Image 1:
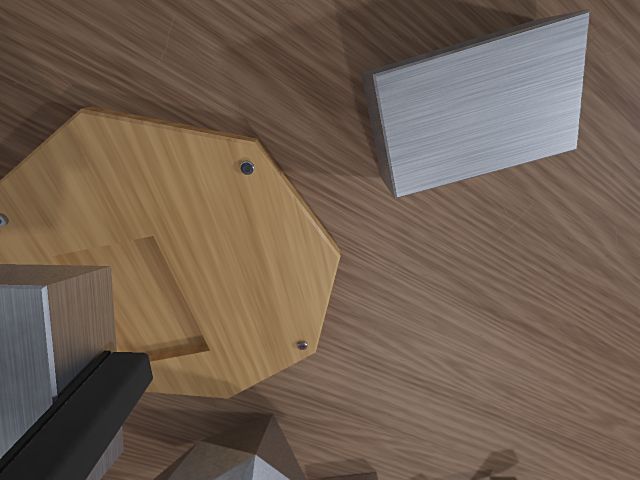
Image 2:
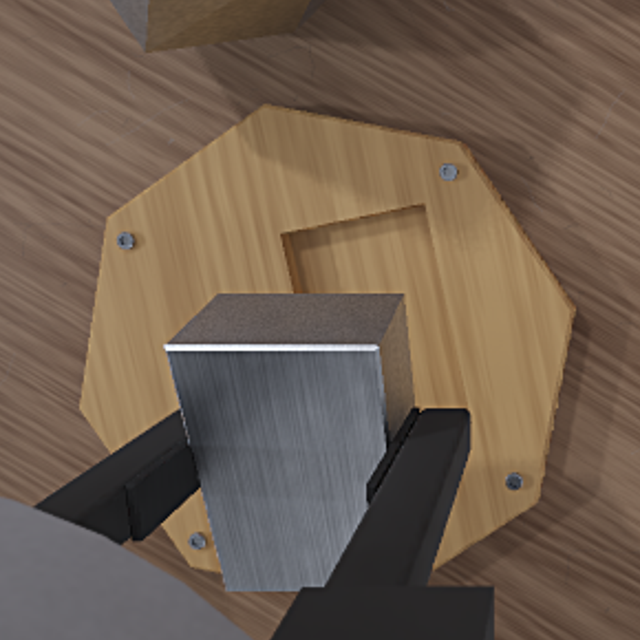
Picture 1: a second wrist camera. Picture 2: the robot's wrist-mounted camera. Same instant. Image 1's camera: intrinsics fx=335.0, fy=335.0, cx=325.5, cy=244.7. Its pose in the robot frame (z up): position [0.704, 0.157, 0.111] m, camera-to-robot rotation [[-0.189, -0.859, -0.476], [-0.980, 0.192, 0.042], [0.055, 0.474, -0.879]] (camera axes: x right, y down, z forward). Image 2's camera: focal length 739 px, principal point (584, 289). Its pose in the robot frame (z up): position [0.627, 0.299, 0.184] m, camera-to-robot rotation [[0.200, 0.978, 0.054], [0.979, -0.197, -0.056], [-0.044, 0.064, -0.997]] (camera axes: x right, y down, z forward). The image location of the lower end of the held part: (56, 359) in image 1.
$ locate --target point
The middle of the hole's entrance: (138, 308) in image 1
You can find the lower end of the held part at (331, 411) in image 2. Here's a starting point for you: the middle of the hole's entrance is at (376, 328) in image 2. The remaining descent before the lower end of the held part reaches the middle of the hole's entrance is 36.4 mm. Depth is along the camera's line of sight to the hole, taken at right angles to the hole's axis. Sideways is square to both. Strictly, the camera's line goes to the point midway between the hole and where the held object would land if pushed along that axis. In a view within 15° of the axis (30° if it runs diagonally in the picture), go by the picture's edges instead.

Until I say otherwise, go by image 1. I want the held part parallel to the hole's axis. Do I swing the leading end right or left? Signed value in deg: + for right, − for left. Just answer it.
-16
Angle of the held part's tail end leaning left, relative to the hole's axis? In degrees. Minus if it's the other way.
+16
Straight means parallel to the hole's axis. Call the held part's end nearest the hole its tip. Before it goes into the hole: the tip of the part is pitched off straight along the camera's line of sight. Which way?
Away from the lens
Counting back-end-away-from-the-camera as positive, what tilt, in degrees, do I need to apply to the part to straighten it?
14 degrees
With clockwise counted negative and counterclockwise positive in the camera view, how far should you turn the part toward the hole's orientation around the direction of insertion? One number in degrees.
+12°
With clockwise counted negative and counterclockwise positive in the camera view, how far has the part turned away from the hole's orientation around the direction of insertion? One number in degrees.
-12°
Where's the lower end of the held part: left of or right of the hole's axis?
Left
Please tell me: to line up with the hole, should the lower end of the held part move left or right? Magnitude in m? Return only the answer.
Right, 0.0101 m
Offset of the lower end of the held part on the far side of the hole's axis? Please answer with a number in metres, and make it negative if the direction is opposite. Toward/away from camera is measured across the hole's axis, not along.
-0.0073
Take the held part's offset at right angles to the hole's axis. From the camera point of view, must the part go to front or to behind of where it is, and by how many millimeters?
To behind, 7.3 mm
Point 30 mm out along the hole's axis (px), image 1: (95, 371)
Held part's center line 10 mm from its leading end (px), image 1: (22, 379)
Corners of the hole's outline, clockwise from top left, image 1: (51, 256), (153, 235), (210, 350), (126, 366)
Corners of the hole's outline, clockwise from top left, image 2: (279, 233), (424, 203), (472, 423), (329, 450)
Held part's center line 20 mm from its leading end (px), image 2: (297, 477)
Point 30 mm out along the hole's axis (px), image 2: (328, 345)
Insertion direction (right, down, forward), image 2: [0.04, -0.06, 1.00]
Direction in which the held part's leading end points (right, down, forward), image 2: [-0.02, -0.41, 0.91]
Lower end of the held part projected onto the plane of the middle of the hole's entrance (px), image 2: (388, 377)
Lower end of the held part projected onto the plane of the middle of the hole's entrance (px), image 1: (122, 281)
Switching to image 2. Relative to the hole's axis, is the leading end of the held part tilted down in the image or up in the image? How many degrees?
Up, 20°
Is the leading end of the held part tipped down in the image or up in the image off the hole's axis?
Up
